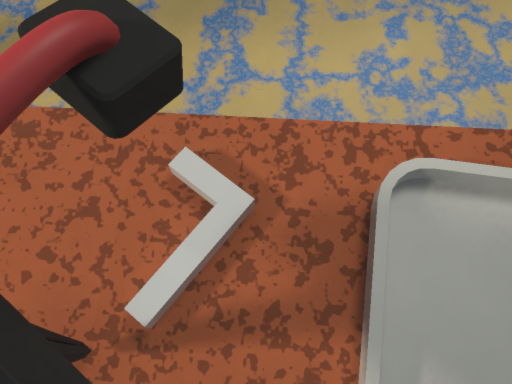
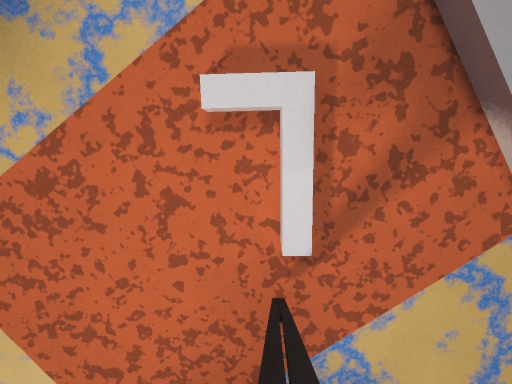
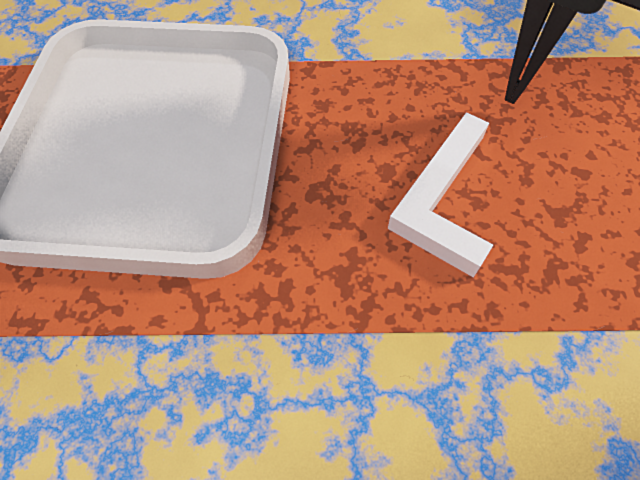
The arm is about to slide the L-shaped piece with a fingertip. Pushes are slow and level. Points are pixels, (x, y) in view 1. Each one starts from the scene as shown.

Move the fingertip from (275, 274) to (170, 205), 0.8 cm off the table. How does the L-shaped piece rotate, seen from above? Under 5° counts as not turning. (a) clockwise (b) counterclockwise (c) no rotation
b

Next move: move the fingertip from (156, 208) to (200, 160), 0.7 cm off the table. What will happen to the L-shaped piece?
It slides, and turns clockwise by about 15° (seen from above).

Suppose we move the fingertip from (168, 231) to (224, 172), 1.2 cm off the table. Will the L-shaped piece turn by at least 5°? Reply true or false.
true
